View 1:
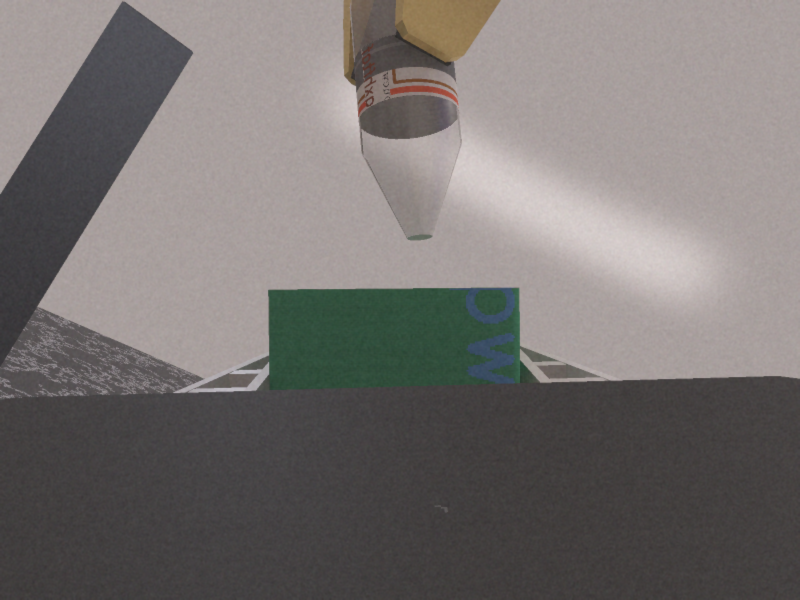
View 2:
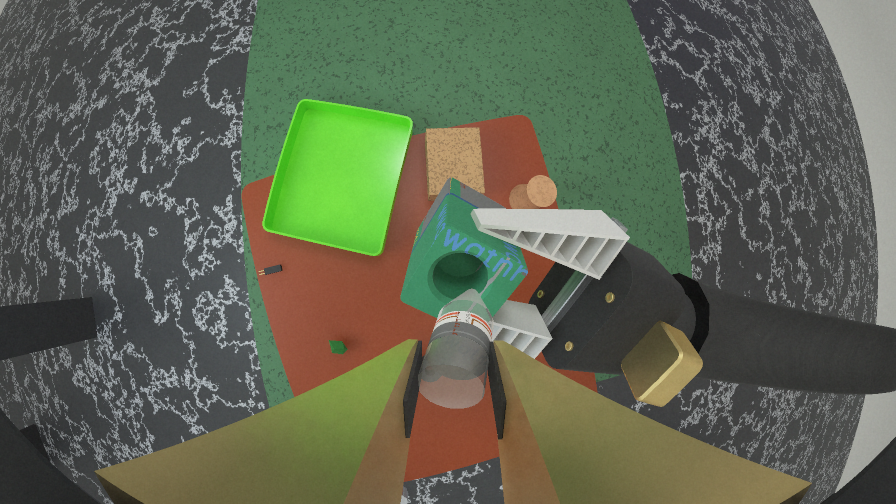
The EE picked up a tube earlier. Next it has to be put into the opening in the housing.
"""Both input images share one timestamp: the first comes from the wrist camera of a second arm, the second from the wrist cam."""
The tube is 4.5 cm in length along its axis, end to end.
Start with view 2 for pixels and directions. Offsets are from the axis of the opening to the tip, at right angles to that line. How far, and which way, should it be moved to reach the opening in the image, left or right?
4.2 mm left
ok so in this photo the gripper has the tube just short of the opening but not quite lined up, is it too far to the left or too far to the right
too far to the right
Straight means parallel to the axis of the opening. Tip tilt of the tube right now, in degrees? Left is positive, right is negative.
-9°
